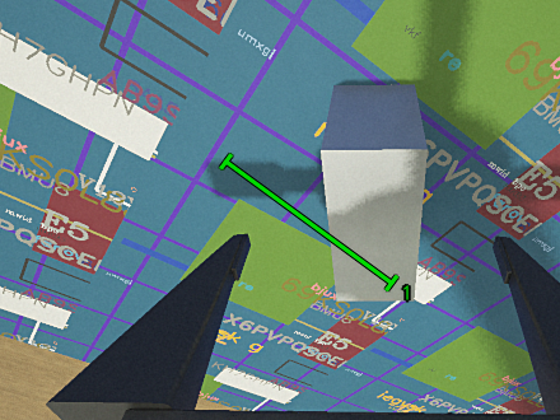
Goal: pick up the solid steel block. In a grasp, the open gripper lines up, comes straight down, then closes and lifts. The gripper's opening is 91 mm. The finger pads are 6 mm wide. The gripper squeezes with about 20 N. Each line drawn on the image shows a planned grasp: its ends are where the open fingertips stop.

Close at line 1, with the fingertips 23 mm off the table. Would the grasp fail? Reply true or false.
true
